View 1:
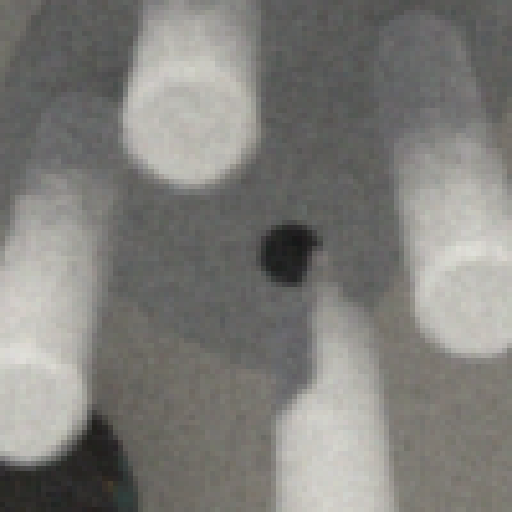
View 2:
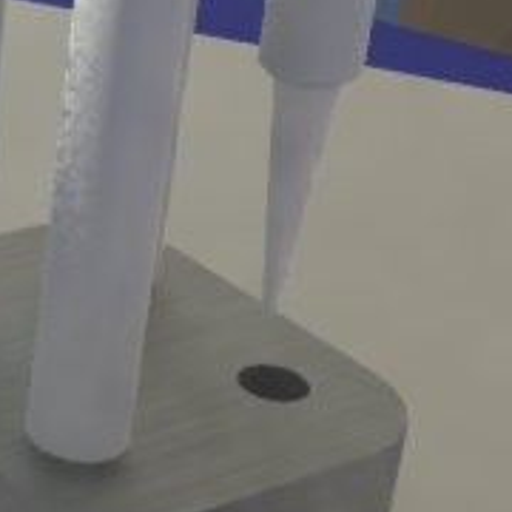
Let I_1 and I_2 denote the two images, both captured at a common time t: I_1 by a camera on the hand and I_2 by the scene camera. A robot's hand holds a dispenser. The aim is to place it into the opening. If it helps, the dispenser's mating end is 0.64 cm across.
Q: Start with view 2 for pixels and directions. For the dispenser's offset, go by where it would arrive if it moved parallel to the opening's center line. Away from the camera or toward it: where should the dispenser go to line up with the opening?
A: Toward it

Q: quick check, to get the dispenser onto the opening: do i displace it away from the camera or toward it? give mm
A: toward the camera, 3.1 mm

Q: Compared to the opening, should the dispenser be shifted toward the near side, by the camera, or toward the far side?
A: Toward the near side, 3.1 mm.

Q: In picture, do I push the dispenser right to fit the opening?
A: Yes

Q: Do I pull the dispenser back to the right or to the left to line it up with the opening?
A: right
